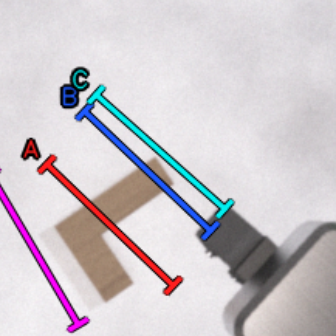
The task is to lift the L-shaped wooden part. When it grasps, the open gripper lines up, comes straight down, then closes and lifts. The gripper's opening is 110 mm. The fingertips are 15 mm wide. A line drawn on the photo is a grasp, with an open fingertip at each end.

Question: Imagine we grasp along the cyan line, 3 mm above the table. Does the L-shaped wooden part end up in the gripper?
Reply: No.
